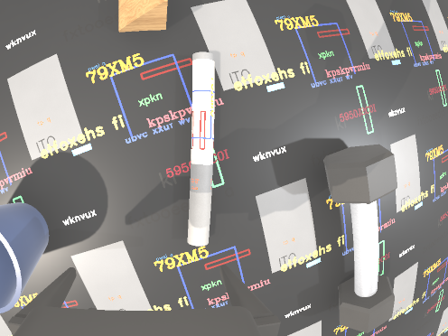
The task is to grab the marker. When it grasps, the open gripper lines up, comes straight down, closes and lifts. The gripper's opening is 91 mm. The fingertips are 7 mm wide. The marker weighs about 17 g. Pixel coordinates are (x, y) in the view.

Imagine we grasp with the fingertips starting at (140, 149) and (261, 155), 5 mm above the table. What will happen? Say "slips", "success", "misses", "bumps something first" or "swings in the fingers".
success
